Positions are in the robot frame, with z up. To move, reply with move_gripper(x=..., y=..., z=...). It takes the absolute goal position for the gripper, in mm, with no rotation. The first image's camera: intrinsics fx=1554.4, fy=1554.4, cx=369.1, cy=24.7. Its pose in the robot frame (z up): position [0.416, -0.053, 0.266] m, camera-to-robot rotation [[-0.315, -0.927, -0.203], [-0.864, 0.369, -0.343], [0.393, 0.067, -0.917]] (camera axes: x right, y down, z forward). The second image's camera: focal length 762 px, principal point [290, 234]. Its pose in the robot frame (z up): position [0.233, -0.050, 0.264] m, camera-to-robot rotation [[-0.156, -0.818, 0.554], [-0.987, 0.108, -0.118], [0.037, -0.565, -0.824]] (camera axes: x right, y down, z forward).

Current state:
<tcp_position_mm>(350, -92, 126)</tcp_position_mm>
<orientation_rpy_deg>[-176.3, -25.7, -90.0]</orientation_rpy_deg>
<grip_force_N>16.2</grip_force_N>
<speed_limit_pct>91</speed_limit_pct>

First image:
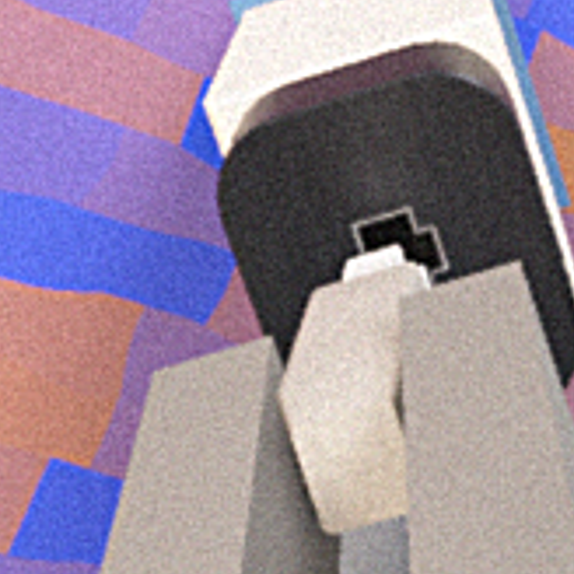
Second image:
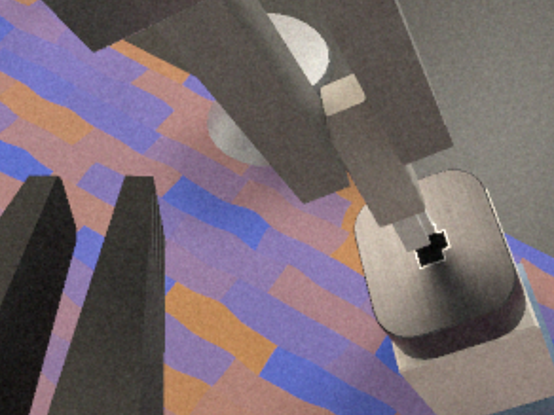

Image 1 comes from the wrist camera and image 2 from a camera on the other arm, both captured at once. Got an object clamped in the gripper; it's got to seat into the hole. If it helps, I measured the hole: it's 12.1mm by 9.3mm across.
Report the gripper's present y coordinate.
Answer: -92 mm
